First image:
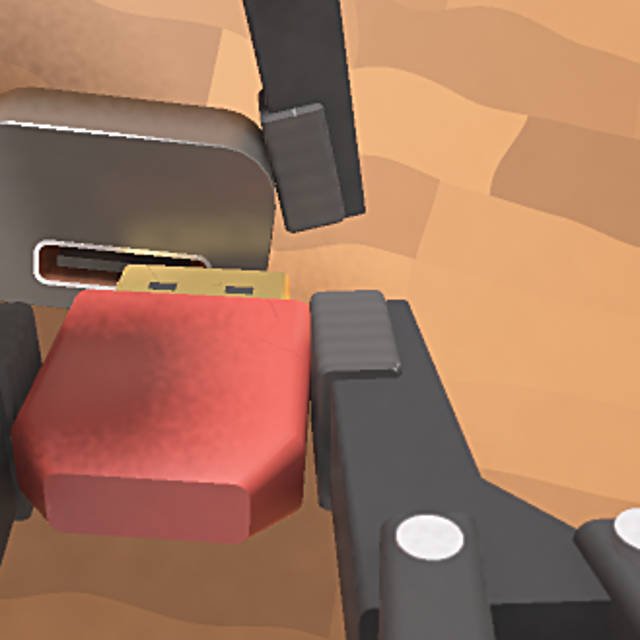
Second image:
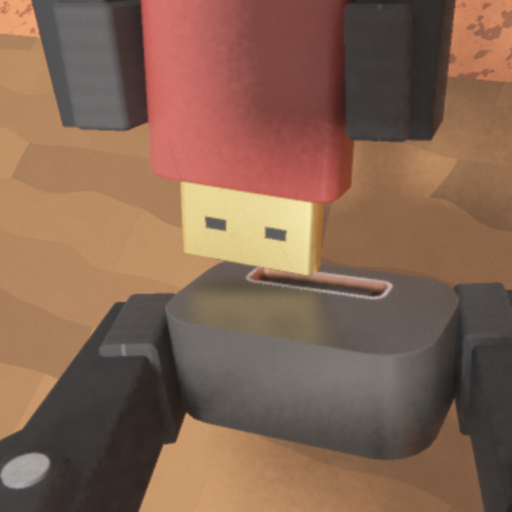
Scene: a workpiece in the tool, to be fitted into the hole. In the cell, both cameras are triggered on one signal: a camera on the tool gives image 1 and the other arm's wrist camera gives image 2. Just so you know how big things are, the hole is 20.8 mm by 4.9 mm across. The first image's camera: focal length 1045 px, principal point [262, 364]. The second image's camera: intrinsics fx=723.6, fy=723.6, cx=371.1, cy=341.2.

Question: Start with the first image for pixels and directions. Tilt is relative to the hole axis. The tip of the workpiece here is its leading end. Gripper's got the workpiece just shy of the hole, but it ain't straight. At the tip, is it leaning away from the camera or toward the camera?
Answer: Toward
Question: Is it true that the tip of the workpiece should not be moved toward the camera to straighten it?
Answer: Yes
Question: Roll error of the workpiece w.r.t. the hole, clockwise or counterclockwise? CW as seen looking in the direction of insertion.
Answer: counterclockwise
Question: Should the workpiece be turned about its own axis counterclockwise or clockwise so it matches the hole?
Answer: clockwise
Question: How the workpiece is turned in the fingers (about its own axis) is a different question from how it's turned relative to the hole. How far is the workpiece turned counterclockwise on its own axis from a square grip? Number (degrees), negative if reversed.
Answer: -3
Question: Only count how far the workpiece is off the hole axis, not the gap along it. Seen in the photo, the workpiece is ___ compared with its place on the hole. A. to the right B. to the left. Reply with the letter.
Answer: A
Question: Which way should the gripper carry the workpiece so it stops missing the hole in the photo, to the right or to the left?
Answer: It should carry it to the left.
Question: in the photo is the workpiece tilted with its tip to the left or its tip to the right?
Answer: right
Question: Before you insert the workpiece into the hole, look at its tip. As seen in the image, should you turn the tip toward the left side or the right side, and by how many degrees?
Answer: The left side, 5 degrees
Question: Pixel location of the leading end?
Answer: [206, 284]
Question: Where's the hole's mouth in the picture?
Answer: [122, 270]
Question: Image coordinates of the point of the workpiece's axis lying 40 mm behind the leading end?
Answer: [152, 486]
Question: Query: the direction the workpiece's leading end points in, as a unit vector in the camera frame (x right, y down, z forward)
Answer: [0.08, -0.52, 0.85]
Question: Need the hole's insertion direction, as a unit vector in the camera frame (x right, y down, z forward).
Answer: [-0.02, -0.49, 0.87]
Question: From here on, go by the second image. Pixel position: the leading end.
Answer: [251, 259]
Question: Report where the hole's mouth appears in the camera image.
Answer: [318, 281]
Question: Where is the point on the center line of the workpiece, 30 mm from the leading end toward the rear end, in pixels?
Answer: [252, 42]
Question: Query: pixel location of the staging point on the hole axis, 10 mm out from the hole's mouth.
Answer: [314, 216]
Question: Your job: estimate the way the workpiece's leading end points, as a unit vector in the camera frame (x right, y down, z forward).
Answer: [-0.09, 0.87, 0.48]
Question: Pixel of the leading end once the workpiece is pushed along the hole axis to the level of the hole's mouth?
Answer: [252, 273]
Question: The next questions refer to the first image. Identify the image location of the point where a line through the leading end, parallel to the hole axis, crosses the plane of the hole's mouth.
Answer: [207, 276]
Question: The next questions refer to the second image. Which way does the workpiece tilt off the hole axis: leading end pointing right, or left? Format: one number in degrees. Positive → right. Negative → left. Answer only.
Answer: -6
